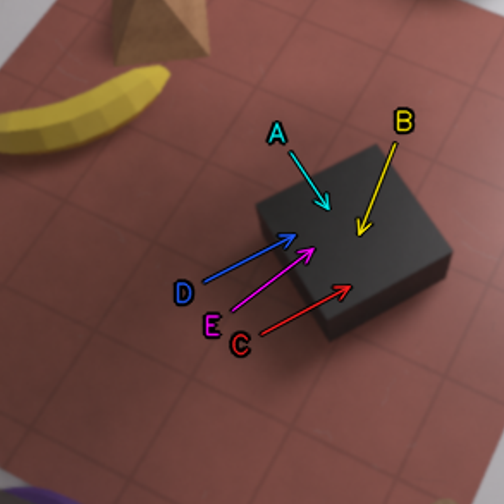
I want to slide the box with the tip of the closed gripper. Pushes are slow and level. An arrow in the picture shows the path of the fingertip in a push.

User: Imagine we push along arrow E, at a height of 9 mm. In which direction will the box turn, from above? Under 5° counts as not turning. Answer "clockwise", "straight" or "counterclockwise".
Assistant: clockwise
